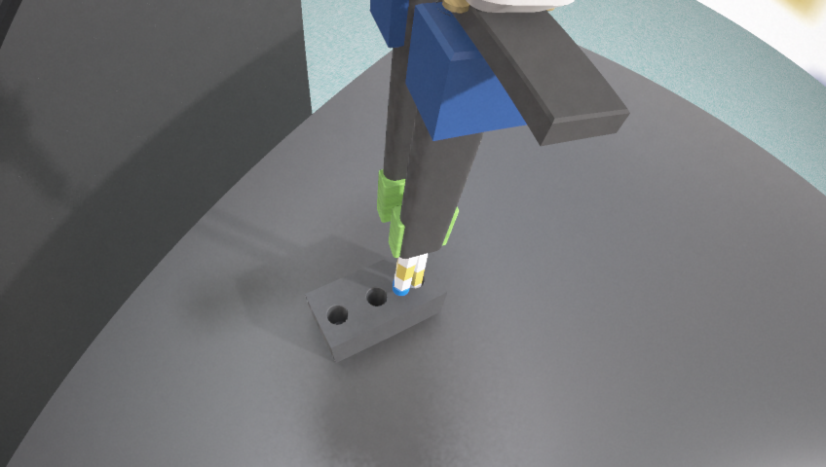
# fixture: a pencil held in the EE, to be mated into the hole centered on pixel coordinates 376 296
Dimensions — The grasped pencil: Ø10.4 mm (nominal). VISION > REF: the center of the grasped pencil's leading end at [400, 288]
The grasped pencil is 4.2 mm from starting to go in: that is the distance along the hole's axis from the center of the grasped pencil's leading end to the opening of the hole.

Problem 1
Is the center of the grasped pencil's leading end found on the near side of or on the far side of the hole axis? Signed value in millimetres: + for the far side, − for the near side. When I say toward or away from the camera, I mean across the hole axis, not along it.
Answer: 4.5

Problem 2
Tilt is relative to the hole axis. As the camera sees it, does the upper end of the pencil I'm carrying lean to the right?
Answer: Yes

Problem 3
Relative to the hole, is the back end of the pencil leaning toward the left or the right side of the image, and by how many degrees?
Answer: Toward the right side, 2 degrees

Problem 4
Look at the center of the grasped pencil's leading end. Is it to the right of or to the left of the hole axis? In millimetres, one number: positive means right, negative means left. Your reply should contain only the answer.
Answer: 14.3

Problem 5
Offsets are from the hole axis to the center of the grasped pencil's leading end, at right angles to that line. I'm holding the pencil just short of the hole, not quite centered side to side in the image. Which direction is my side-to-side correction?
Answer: Leftward.

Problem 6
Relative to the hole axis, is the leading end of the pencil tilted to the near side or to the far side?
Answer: far side
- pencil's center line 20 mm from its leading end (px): [403, 276]
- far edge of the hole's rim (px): [377, 287]
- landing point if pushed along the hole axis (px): [400, 291]
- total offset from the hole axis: 15.0 mm
